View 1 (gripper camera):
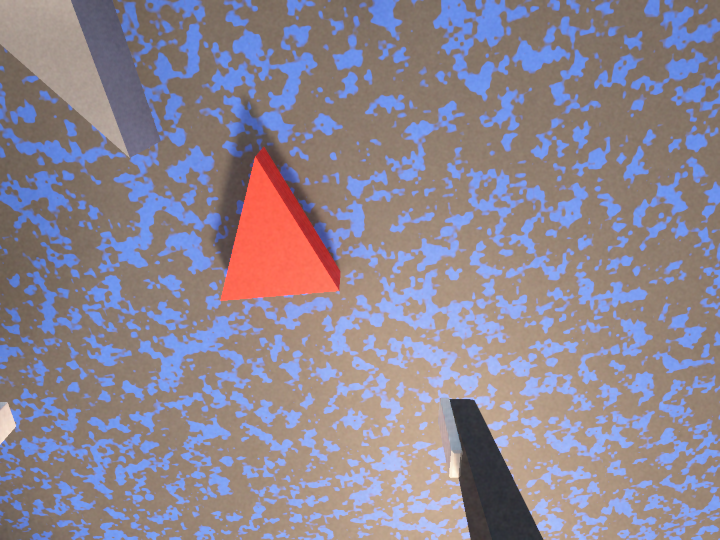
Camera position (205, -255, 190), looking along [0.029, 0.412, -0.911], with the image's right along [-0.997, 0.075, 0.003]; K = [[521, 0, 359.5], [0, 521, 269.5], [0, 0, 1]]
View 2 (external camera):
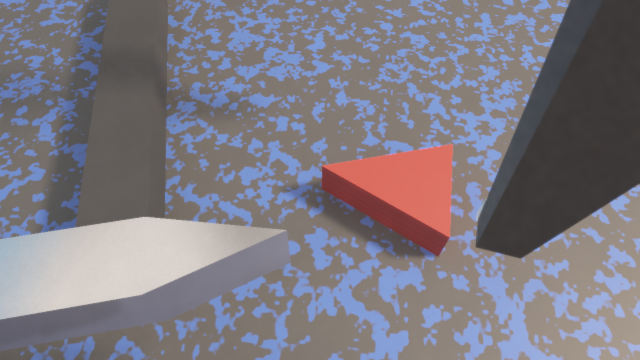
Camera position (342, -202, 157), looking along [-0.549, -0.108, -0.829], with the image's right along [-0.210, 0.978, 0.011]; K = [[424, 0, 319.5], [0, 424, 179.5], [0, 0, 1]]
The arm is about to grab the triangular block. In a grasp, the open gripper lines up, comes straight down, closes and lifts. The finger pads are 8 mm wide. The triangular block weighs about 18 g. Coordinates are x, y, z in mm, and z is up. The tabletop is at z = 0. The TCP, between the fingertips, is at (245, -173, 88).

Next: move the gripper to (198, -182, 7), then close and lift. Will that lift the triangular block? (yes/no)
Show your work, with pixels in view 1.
Open fingertips: (254, 245) and (532, 242)
Their height above the table: 7 mm
Way in: a finger hits the triangular block at (244, 263).
Answer: no
